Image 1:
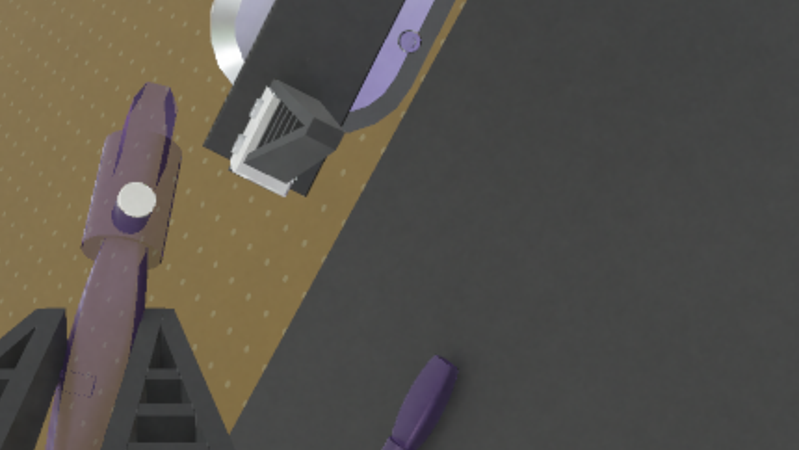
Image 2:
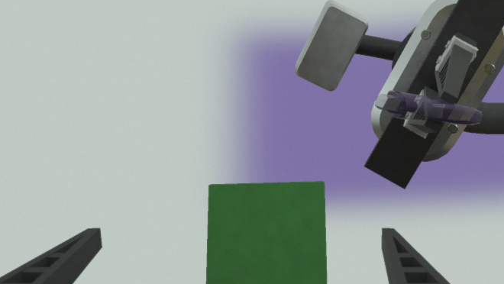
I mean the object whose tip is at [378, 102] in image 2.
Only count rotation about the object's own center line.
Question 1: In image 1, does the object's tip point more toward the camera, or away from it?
Away
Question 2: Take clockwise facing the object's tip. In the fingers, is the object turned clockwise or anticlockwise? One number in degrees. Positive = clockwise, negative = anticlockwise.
-16
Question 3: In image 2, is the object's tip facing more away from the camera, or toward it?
Toward
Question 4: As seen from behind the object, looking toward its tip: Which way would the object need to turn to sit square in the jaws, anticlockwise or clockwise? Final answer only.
Anticlockwise
